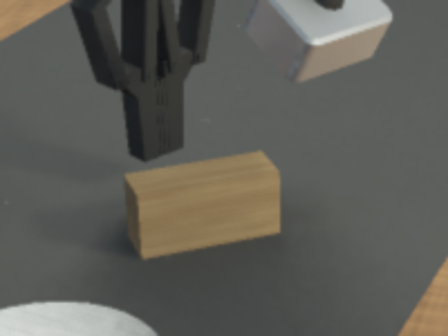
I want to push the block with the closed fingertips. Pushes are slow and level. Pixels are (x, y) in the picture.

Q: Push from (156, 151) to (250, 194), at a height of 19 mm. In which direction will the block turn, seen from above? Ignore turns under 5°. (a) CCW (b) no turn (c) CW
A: c
